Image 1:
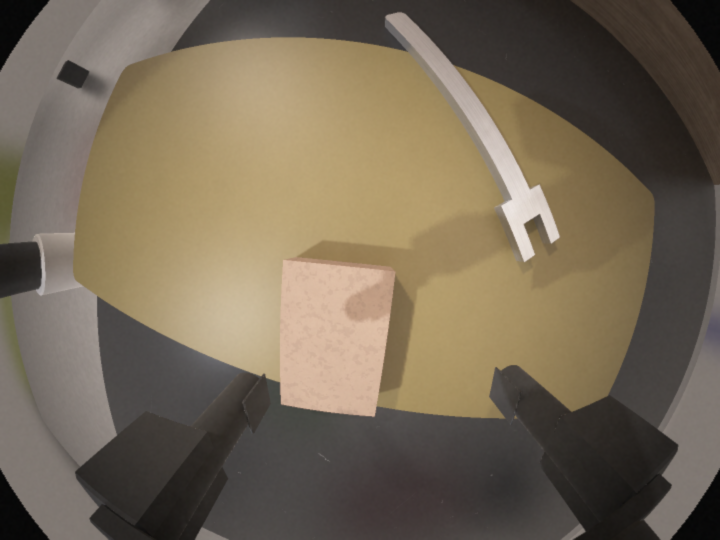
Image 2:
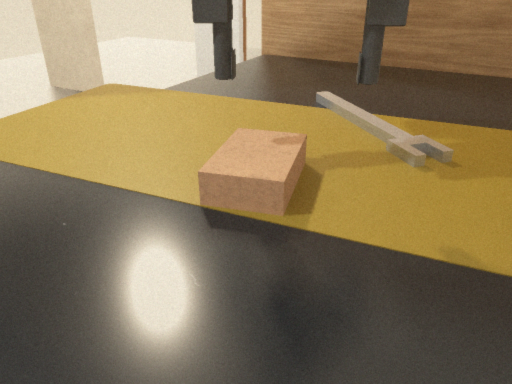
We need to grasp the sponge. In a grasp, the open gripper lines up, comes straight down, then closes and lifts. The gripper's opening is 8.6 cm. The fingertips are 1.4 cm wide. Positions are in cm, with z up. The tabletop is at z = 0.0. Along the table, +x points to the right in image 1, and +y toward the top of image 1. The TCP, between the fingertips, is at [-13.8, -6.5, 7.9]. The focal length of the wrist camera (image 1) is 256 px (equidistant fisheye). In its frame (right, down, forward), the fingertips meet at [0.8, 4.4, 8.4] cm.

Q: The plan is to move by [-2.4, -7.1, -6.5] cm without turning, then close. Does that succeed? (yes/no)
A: no
